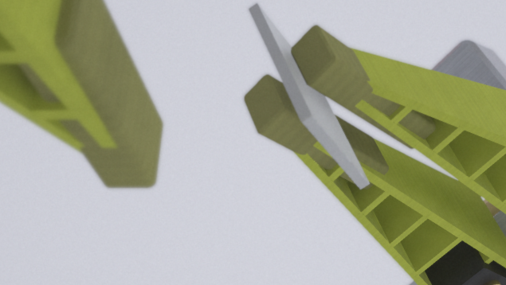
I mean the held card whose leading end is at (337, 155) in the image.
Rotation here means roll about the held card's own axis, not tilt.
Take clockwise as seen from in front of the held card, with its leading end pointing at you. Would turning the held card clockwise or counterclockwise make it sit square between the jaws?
counterclockwise
